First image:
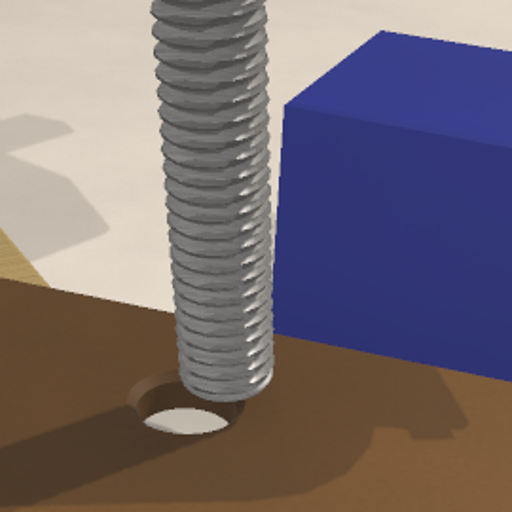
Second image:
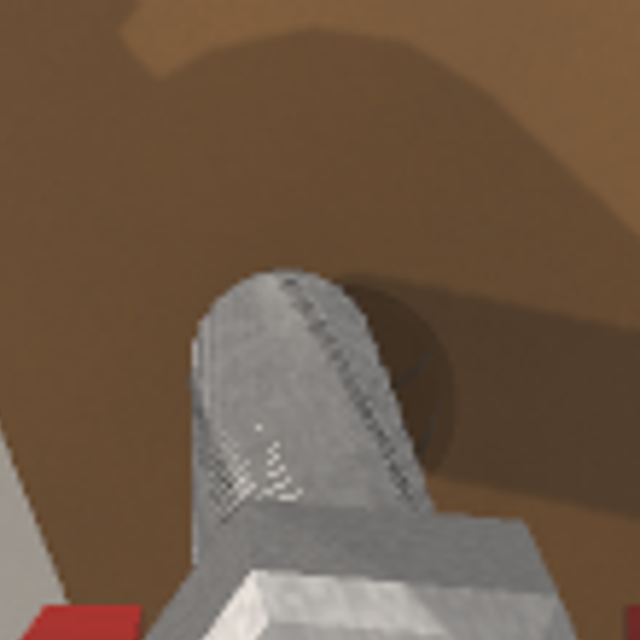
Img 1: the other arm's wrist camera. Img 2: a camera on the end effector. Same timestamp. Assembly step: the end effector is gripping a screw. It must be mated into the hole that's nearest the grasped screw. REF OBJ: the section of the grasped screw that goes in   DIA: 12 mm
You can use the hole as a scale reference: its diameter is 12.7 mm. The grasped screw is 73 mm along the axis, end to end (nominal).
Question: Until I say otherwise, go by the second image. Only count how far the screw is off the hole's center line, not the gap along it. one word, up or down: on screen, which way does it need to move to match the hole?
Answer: down
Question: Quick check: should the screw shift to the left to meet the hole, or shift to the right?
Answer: It should shift to the right.
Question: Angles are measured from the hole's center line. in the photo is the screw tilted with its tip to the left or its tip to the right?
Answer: left
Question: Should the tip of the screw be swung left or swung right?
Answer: It should be swung right.
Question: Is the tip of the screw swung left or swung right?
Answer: It's swung left.
